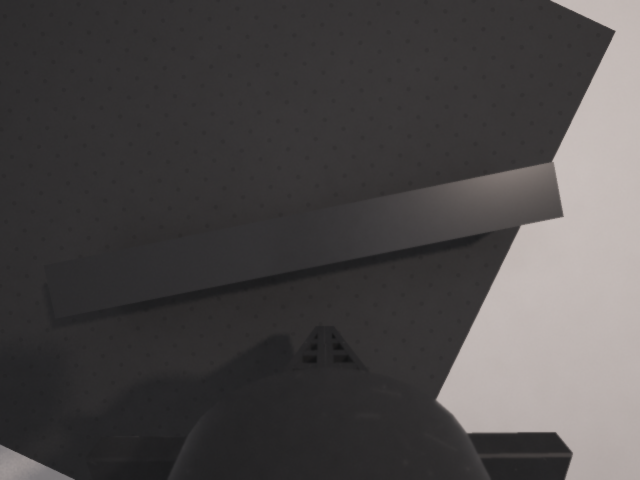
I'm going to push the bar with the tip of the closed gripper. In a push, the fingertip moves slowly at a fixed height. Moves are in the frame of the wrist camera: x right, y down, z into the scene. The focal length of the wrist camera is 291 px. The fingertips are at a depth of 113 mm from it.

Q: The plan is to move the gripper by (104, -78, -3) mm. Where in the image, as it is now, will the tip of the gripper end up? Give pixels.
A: (600, 140)

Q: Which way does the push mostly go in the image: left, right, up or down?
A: right

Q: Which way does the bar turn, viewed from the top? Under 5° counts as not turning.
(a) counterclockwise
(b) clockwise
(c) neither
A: a

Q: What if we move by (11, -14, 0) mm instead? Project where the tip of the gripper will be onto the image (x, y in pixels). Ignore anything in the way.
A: (353, 306)

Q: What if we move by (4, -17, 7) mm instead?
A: (333, 295)

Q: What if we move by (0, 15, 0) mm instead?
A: (324, 381)
